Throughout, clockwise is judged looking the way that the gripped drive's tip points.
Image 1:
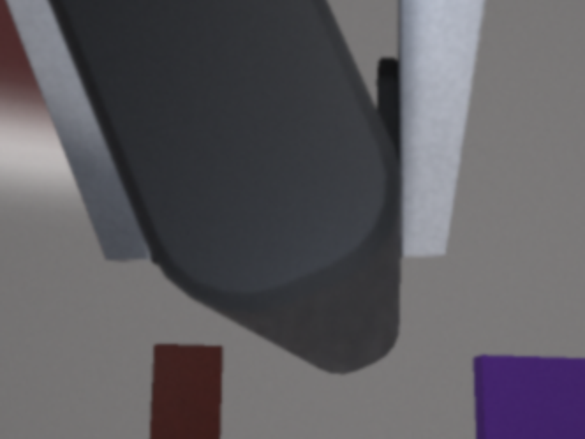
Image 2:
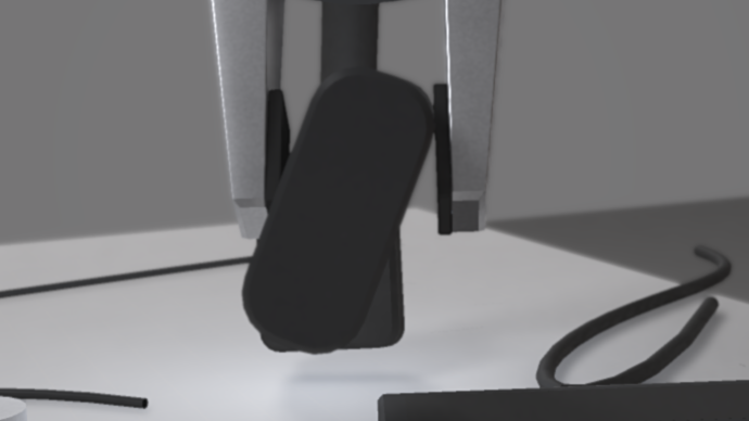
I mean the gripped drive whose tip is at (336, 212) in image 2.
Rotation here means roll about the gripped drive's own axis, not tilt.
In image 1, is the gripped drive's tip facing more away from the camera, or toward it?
away

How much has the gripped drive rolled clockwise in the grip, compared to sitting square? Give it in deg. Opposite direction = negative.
-23

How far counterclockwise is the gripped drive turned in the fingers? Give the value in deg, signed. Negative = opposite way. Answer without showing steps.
+23
